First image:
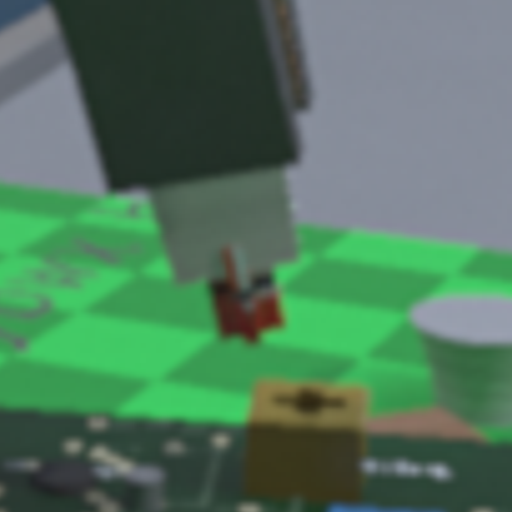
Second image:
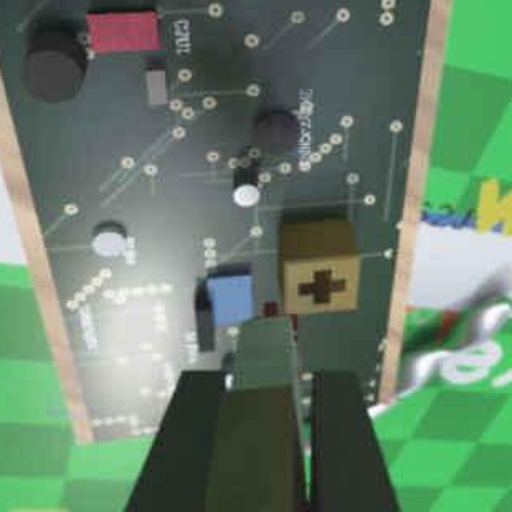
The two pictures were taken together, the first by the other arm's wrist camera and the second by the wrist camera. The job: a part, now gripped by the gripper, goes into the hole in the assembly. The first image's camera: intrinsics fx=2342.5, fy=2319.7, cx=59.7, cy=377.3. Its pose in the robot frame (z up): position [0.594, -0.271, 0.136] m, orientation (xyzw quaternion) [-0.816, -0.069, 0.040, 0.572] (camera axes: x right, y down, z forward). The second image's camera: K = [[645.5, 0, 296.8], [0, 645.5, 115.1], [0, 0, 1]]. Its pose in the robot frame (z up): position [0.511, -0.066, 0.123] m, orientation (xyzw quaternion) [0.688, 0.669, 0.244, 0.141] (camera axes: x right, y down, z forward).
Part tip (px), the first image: (252, 331)
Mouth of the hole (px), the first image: (309, 401)
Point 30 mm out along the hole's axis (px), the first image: (324, 110)
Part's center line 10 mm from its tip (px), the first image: (231, 237)
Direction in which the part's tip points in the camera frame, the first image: [0.24, 0.87, 0.42]
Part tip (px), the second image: (273, 321)
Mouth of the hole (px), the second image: (322, 287)
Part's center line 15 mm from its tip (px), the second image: (270, 404)
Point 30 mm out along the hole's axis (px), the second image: (369, 484)
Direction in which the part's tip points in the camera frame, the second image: [-0.01, -0.32, 0.95]
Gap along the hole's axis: 1.00 cm
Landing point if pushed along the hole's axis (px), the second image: (265, 267)
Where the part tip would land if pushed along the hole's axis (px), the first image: (248, 427)
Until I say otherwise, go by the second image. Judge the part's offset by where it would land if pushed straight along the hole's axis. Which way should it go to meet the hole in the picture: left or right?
Right
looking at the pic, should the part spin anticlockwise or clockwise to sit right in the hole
clockwise
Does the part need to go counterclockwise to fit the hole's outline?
No
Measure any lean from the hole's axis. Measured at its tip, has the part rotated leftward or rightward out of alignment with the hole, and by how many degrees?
Rightward, 6°
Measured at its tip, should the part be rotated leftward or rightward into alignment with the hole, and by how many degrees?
Leftward, 6°
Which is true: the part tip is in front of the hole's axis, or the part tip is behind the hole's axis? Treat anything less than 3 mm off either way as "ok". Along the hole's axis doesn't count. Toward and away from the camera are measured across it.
In front
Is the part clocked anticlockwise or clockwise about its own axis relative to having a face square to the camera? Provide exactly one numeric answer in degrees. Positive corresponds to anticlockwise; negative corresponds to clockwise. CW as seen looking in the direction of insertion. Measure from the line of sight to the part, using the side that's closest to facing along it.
9
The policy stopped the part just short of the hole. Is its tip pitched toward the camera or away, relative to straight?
Its tip is pitched away from the camera.
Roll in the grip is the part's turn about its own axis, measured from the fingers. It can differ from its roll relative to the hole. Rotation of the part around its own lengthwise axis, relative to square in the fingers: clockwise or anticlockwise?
Anticlockwise
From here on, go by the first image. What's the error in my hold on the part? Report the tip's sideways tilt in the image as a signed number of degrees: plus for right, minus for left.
14°
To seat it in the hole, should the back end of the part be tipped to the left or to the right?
right
